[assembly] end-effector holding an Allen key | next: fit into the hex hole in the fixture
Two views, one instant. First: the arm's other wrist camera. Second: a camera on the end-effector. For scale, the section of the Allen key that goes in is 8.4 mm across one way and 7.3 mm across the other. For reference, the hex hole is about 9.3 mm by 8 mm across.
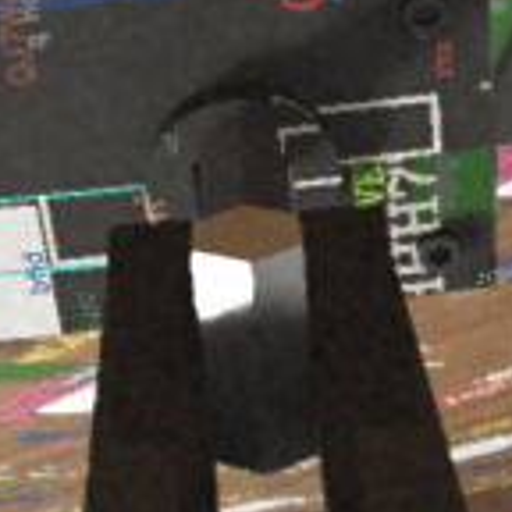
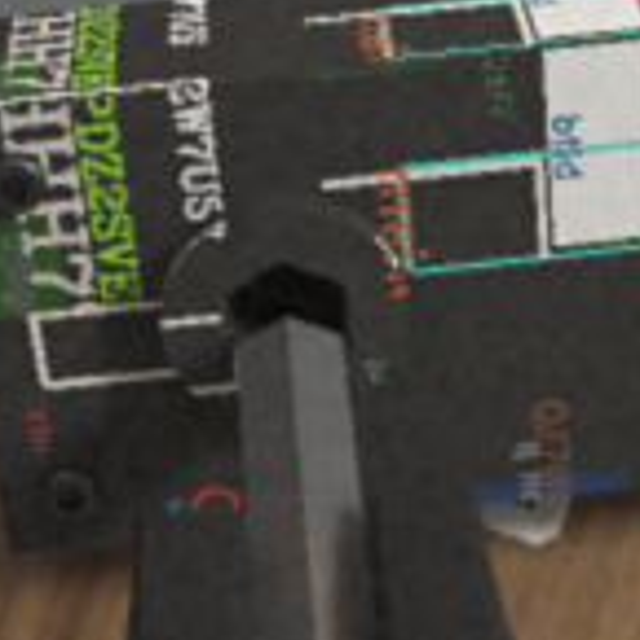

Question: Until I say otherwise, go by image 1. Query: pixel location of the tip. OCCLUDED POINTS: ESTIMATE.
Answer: (241, 161)
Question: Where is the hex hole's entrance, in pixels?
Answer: (243, 181)
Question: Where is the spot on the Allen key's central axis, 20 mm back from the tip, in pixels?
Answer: (250, 274)
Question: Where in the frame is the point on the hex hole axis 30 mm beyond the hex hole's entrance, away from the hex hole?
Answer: (263, 403)
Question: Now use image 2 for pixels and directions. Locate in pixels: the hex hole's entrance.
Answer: (286, 322)
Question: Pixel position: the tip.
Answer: (290, 359)
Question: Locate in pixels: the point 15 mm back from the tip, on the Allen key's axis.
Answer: (303, 505)
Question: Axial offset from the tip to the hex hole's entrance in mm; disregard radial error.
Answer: 0.6 mm
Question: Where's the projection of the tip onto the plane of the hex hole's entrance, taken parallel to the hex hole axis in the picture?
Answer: (290, 354)
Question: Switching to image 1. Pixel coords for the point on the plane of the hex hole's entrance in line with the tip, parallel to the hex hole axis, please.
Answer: (241, 157)
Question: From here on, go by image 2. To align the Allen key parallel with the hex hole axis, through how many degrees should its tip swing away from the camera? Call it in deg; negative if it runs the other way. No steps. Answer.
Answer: 7
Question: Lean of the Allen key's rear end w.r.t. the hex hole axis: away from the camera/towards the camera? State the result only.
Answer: Away
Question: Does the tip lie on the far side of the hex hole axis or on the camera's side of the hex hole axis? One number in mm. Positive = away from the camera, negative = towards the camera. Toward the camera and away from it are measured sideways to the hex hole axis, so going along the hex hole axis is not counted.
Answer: 2.6
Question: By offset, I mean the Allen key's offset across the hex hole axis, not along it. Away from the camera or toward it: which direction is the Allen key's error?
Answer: Away from the camera.
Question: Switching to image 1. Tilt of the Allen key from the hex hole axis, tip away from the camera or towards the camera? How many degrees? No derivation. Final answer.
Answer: 7 degrees away
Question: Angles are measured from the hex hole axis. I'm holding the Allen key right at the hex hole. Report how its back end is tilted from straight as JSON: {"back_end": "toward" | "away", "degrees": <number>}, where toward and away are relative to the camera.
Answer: {"back_end": "toward", "degrees": 7}
